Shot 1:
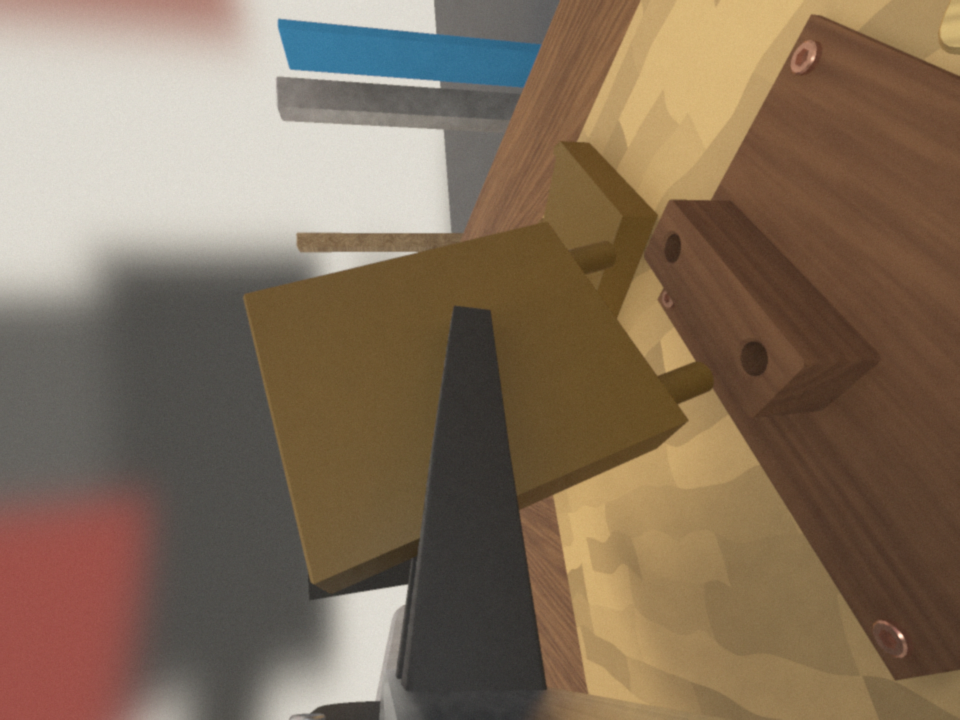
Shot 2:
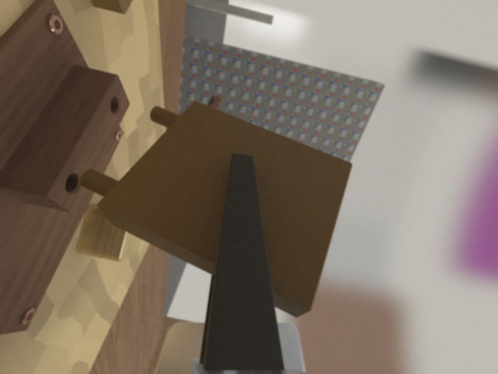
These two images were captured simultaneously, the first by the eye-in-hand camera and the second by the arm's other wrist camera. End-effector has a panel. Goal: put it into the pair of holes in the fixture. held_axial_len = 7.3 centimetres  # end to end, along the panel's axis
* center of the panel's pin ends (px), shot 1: [652, 309]
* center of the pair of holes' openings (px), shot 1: [706, 297]
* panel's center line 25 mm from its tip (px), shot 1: [546, 345]
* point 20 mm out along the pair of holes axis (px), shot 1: [616, 300]
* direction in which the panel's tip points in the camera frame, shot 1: [0.91, -0.30, 0.30]
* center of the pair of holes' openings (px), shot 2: [96, 141]
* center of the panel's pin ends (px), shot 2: [124, 142]
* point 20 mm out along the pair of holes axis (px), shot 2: [153, 154]
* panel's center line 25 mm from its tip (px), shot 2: [188, 170]
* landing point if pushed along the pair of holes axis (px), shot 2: [93, 134]
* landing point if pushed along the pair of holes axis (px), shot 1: [697, 308]
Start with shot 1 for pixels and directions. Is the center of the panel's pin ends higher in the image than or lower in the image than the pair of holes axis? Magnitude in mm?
2 mm lower
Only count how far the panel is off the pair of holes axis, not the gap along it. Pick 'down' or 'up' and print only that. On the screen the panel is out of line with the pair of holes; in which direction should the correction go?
up
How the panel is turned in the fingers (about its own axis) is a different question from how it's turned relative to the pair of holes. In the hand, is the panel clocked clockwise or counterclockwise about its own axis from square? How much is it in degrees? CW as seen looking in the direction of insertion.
1 degree counterclockwise
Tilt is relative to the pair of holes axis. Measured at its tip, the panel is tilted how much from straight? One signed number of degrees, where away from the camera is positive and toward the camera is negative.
+7°
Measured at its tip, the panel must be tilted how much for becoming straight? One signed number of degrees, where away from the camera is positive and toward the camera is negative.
-7°
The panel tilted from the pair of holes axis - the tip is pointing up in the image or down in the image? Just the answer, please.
up
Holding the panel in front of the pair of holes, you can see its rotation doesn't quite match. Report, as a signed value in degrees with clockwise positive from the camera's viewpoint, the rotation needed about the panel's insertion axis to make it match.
-8 degrees
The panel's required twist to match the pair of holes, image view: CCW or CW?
CCW
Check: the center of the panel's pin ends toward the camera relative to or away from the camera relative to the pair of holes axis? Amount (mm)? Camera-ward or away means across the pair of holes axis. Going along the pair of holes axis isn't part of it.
2 mm away
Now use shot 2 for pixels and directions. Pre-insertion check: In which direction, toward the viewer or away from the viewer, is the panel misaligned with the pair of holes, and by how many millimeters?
Toward the viewer, 3 mm
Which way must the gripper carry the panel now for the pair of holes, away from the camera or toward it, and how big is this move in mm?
Away from the camera, 3 mm.
